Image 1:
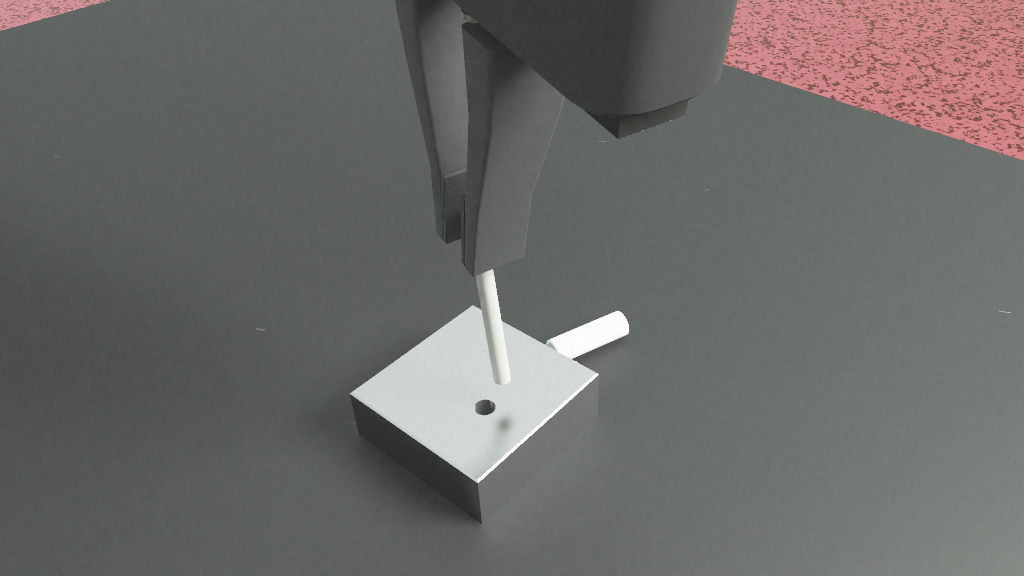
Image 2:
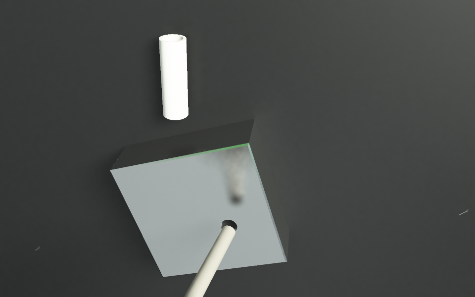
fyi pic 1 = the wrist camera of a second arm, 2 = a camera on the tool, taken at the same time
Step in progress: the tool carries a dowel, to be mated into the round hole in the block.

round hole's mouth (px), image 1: (484, 407)
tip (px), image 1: (502, 379)
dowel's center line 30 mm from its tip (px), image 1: (487, 289)
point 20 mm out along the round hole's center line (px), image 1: (480, 357)
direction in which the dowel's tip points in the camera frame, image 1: [0.13, 0.87, 0.48]
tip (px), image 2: (228, 231)
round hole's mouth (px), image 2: (228, 226)
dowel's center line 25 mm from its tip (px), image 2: (201, 281)
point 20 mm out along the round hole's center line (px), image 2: (219, 264)
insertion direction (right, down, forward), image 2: [0.14, -0.50, 0.86]
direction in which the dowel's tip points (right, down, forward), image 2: [0.32, -0.47, 0.82]
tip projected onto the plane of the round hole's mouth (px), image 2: (232, 214)
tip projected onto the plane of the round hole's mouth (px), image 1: (503, 402)
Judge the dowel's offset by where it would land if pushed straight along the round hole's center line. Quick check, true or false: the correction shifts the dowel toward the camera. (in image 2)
False
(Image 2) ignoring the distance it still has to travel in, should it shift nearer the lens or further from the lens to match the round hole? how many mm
further from the lens, 5.8 mm
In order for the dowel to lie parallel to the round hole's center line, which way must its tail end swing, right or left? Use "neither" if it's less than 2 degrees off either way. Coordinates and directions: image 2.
right
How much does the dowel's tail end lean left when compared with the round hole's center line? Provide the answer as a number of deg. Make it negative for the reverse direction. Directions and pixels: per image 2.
11
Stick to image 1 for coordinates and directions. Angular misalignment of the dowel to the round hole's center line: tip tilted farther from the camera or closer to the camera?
closer
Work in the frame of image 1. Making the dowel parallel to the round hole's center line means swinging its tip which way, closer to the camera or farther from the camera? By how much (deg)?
farther, 10 degrees
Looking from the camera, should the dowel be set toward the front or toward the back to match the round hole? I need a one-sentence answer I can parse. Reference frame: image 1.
It should be set toward the front.
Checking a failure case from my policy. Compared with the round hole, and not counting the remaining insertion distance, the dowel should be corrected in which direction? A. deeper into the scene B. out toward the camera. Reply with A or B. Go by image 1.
B
